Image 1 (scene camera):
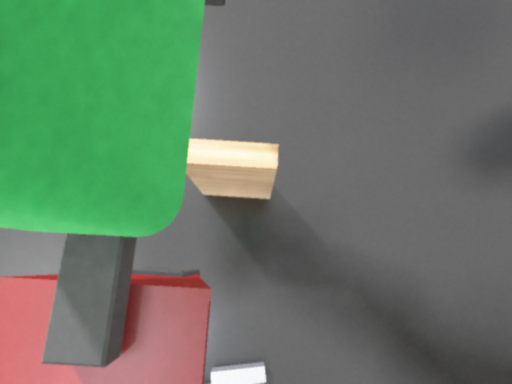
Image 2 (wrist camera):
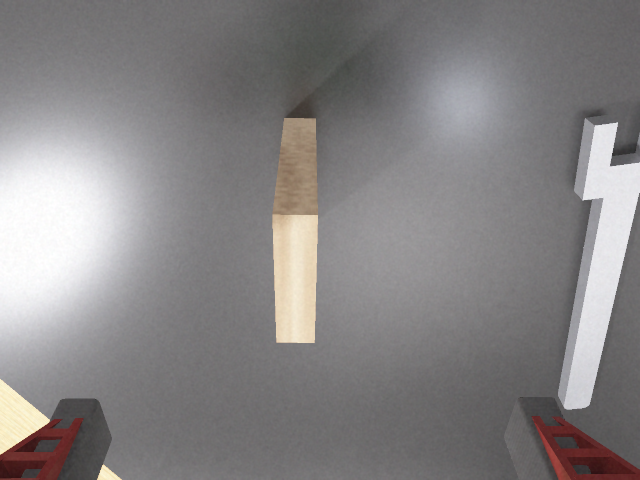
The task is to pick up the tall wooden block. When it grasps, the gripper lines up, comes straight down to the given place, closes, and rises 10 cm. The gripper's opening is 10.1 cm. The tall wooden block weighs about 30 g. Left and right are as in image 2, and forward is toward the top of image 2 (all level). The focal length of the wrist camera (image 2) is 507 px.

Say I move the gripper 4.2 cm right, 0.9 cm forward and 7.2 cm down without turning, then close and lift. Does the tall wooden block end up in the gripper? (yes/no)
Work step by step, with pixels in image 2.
Open fingertips: [286, 232] and [566, 233]
Their height above the table: 4.8 cm
Way in: a finger hits the tall wooden block at [280, 301].
Answer: no
